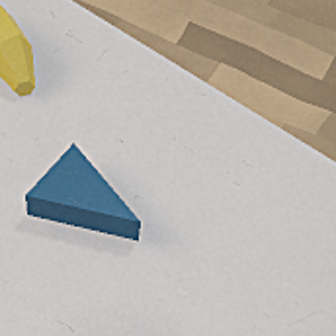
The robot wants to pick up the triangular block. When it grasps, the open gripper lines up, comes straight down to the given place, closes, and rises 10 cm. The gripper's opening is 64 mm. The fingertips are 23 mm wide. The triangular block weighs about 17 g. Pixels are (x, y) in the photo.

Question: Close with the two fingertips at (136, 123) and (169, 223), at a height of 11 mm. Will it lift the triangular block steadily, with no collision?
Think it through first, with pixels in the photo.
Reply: Way in: clear.
Between the pads: nothing. They close 3 mm to the side of it.
Answer: No
